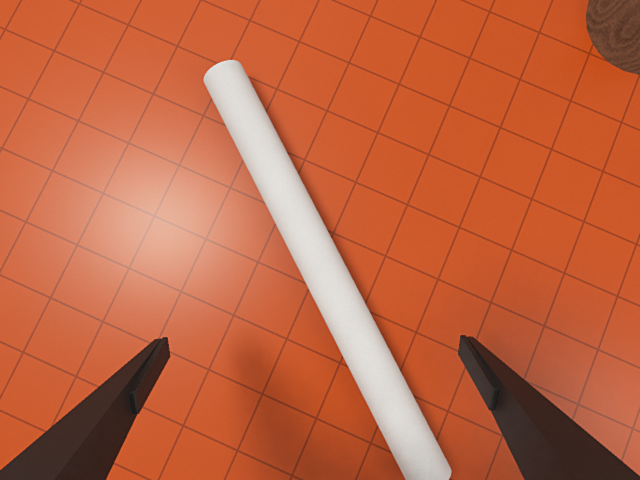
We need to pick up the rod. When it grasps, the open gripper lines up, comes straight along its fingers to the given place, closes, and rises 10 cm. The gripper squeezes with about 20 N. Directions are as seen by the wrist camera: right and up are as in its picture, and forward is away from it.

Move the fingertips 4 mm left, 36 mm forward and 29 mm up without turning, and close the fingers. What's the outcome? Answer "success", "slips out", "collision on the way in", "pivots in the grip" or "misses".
slips out

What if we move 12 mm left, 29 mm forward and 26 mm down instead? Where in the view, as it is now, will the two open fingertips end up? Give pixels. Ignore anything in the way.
(165, 388) and (409, 385)

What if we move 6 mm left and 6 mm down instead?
(152, 363) and (441, 360)
